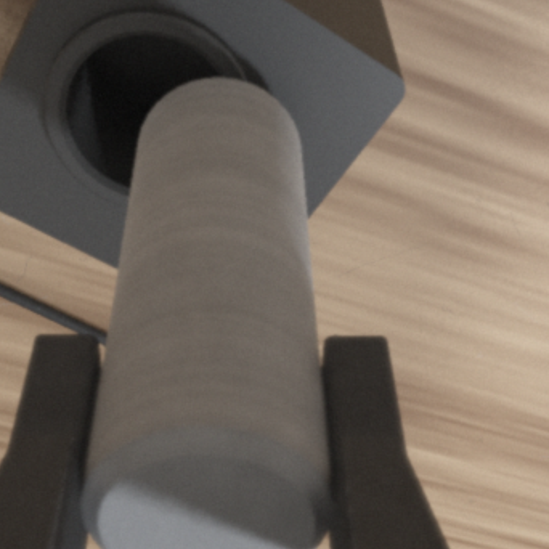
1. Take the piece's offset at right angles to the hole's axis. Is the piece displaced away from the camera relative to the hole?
Yes

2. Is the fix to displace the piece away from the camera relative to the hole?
No

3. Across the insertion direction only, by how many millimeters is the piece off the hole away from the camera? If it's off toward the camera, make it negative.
+3 mm

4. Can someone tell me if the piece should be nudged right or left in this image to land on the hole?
It should be nudged left.

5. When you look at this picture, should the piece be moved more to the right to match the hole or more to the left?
left
